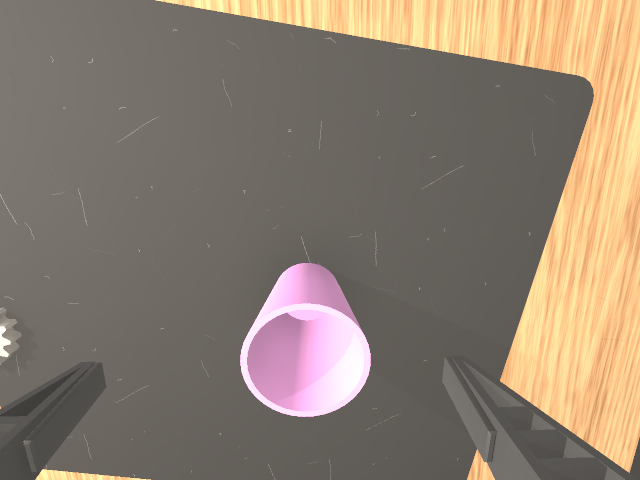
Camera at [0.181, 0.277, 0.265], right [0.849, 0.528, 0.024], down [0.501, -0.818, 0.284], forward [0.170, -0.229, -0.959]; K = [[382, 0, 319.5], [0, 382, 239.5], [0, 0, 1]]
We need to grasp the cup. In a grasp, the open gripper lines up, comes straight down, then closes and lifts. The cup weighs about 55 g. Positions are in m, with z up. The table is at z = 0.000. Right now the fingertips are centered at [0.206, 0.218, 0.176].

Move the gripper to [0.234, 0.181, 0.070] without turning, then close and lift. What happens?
It's held firmly, and lifts cleanly.

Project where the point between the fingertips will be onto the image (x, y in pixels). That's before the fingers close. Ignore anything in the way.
[301, 327]

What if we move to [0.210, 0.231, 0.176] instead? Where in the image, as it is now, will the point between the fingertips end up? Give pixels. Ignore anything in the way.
[311, 338]
